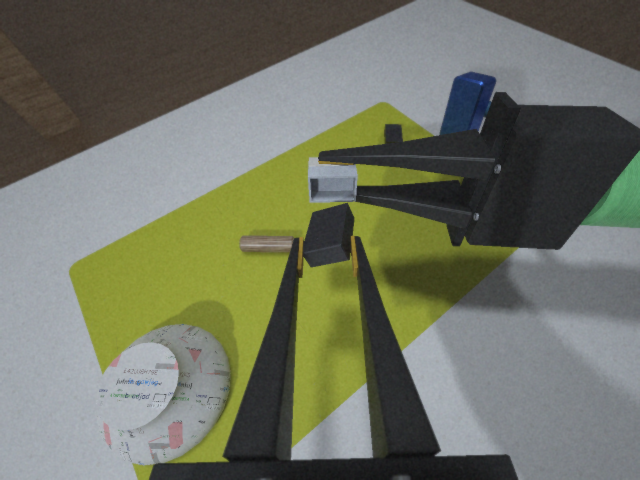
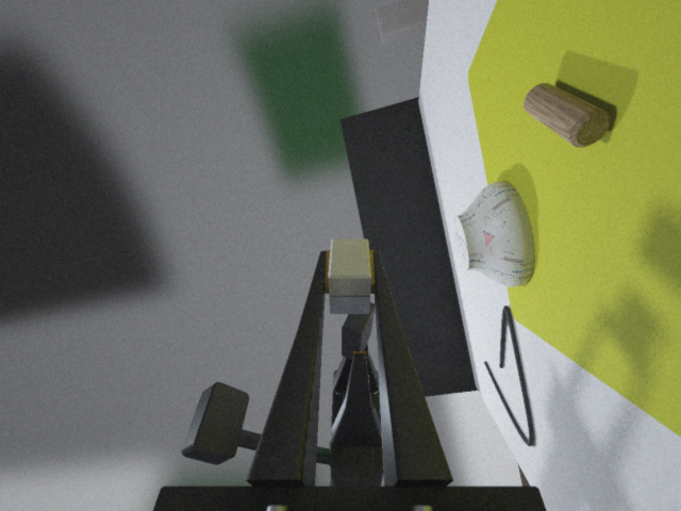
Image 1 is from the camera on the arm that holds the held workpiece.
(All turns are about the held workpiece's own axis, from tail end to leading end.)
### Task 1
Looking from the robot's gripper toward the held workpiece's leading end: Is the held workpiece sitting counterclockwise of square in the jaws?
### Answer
yes
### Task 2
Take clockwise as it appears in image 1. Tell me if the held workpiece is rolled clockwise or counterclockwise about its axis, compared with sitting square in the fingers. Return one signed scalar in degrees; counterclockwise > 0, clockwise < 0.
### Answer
22.8
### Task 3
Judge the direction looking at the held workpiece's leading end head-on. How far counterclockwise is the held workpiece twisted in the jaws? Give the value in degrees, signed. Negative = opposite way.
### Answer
-22.8
